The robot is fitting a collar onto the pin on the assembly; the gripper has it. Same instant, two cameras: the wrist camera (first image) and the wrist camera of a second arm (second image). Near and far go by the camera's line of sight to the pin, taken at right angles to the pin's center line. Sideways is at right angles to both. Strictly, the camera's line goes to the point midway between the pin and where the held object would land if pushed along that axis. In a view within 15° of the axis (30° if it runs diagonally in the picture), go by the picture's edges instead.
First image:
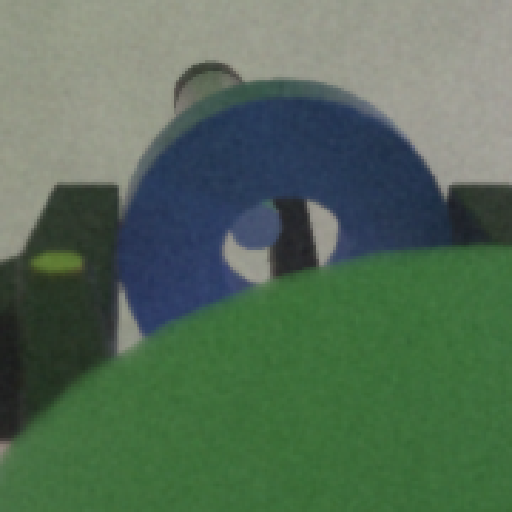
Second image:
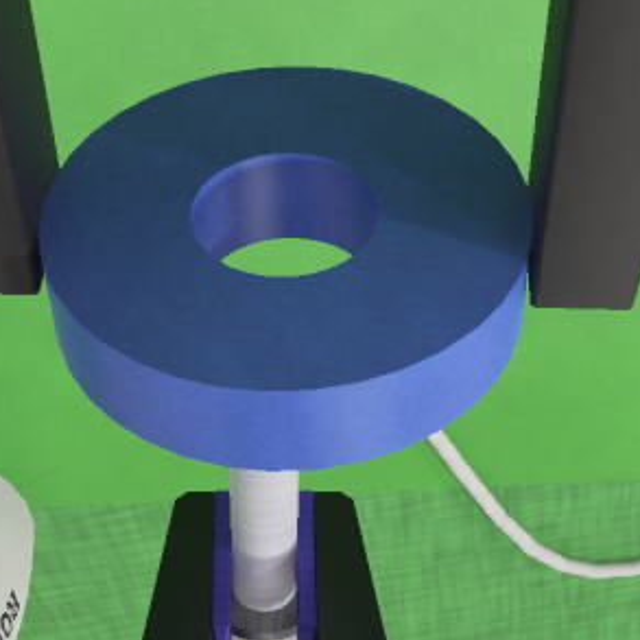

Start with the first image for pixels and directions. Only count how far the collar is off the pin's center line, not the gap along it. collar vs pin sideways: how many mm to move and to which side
2.4 mm, left

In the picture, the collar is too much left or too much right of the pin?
Too much right

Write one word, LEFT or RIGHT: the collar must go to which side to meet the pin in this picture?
LEFT

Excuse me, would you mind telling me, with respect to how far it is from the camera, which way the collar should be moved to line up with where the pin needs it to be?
Farther from the camera

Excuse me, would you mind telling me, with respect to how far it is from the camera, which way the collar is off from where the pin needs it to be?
Too near the camera

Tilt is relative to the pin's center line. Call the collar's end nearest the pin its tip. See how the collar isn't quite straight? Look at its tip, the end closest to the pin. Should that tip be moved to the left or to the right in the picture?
Left
